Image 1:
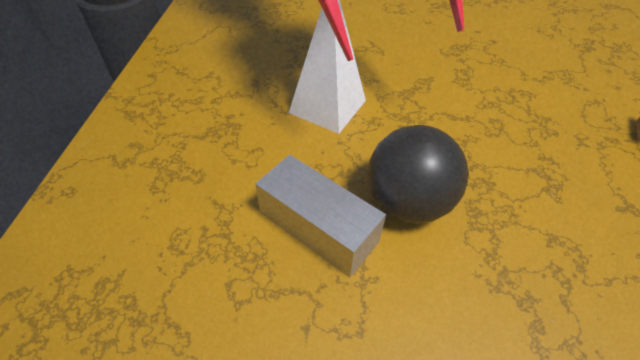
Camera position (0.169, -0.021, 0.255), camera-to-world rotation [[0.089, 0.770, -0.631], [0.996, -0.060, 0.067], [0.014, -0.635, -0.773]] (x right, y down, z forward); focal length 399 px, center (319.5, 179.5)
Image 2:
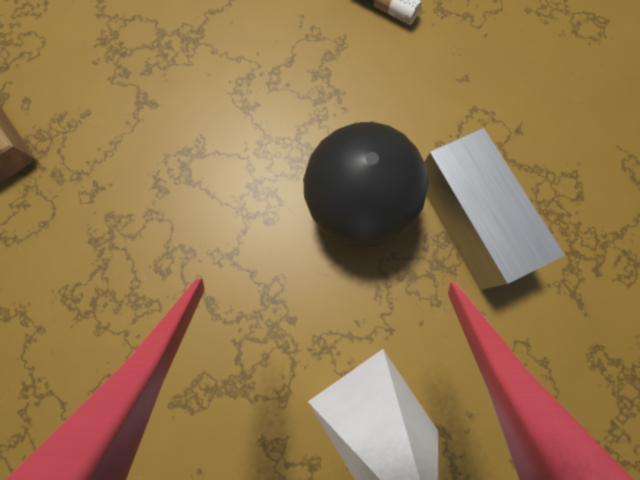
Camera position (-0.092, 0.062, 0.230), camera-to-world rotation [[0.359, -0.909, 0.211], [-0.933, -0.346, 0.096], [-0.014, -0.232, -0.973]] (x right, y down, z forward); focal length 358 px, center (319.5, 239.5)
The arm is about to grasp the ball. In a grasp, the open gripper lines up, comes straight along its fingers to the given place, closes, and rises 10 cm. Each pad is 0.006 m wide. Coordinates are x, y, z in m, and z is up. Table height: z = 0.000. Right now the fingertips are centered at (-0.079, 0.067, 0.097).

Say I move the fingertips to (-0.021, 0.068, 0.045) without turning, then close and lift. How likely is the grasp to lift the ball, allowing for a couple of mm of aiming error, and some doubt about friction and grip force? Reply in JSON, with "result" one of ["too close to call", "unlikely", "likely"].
{"result": "likely"}

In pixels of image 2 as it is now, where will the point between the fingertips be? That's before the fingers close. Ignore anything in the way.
(361, 196)

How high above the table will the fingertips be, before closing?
0.045 m

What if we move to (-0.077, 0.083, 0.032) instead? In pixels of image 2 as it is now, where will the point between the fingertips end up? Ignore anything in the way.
(299, 284)

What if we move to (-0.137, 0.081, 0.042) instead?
(256, 398)
